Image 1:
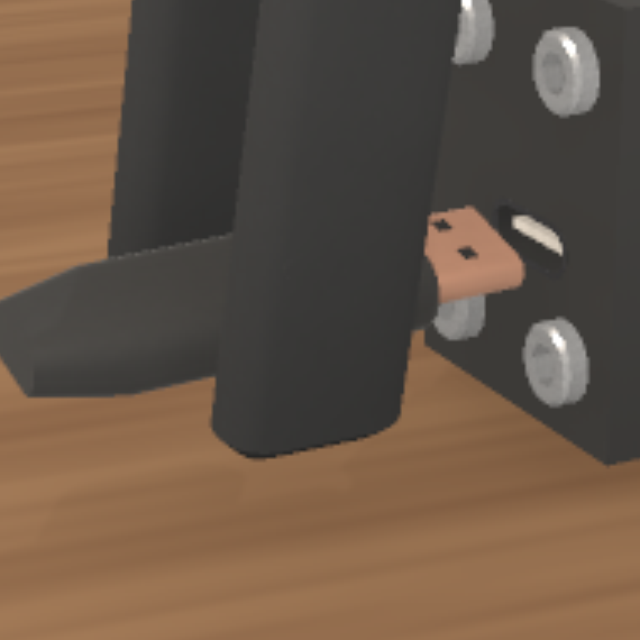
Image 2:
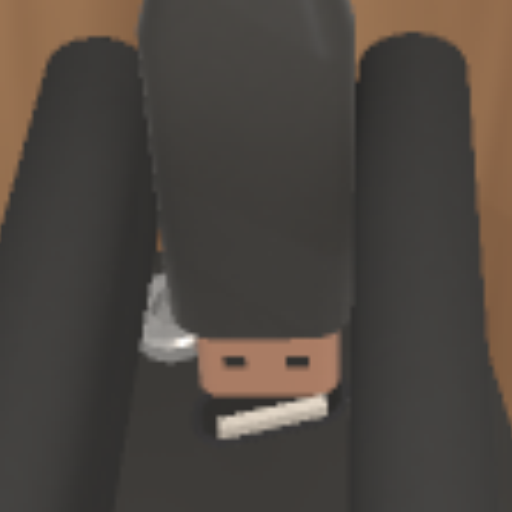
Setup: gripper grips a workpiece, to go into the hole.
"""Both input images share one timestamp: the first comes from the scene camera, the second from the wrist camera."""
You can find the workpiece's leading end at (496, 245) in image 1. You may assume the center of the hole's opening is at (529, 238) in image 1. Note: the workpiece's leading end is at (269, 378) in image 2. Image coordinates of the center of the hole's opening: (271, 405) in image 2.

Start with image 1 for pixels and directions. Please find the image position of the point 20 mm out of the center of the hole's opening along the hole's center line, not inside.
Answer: (264, 284)
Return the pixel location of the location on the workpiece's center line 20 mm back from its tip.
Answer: (225, 303)
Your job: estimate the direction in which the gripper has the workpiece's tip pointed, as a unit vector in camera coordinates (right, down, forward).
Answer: [0.87, -0.14, 0.48]
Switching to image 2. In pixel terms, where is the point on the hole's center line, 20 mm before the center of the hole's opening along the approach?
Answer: (247, 192)
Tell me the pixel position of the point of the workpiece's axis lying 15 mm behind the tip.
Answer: (258, 207)
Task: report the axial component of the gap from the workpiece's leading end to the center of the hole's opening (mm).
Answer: 2.5 mm
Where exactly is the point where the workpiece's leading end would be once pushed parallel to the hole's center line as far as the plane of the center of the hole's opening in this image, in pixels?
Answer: (272, 402)
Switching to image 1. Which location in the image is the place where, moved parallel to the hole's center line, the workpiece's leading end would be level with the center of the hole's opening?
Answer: (528, 240)
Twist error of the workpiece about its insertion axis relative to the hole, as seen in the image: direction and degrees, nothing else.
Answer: clockwise 13°
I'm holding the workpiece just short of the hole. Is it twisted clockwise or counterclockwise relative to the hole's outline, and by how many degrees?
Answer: Clockwise, 13 degrees.
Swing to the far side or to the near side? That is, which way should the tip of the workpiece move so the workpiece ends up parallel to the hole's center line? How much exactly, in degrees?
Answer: far side, 3°
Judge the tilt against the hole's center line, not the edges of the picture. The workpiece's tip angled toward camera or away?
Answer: toward
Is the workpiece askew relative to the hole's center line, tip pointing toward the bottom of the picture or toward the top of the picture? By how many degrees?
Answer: up, 2°
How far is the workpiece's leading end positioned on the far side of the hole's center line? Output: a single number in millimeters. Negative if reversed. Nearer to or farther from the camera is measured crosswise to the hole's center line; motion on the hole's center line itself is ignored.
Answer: 0.1
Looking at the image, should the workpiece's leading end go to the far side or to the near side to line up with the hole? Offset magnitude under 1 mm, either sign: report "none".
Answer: none
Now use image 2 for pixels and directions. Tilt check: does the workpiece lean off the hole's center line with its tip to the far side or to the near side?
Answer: near side
